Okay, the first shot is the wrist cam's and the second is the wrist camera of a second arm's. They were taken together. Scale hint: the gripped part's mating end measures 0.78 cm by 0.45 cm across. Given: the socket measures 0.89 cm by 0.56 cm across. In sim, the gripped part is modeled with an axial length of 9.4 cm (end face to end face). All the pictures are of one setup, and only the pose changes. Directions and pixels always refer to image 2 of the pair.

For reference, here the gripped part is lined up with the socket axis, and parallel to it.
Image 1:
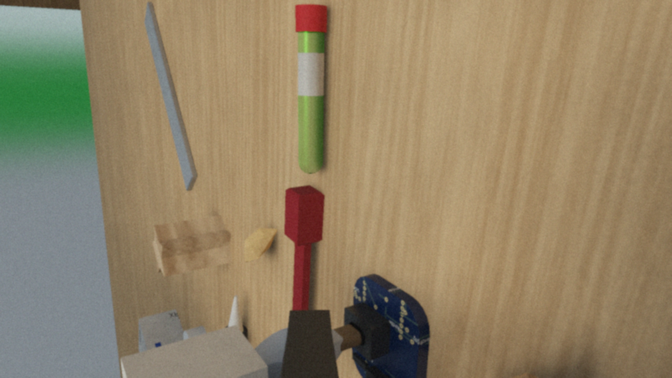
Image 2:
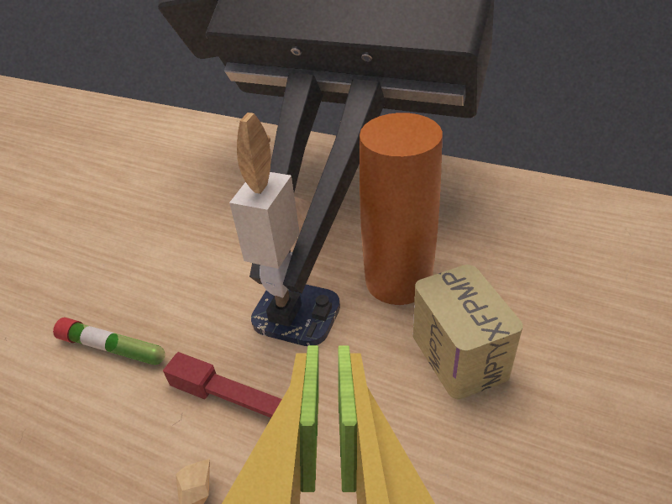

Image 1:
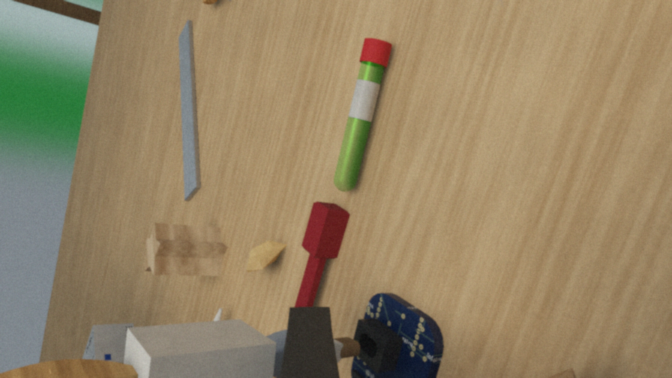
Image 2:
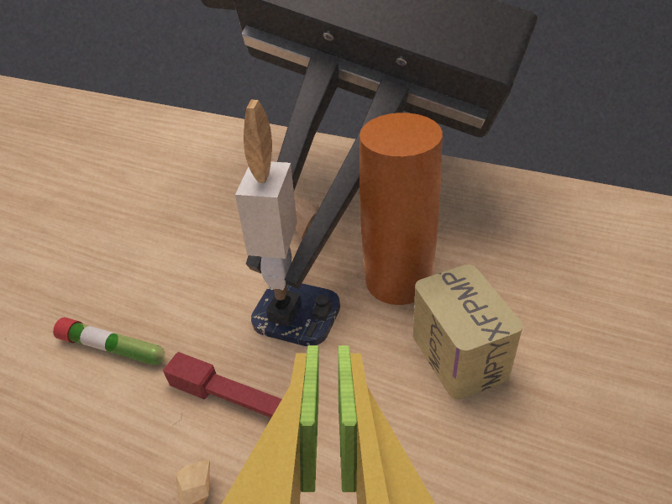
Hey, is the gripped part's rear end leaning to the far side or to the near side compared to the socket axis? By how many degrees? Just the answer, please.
0.5 deg to the near side
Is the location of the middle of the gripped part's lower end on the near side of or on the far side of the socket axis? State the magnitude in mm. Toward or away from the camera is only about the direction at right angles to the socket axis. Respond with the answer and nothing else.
0.2 mm to the near side
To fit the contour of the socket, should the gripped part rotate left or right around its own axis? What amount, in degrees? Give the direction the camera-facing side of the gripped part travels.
10.8 deg left
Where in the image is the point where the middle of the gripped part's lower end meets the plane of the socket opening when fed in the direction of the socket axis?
(283,302)

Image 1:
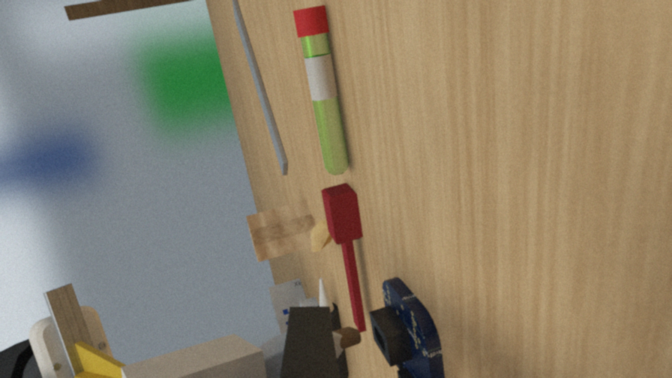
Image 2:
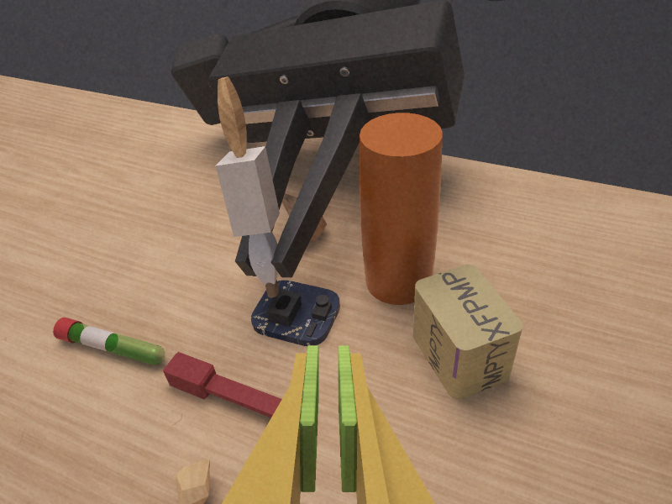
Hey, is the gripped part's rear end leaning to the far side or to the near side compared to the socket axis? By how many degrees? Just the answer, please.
19.8 deg to the far side
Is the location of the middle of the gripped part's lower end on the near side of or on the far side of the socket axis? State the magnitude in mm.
0.1 mm to the near side
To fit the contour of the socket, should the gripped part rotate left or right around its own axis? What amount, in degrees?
17.9 deg left
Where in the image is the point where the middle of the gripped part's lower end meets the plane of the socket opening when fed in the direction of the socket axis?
(275,304)
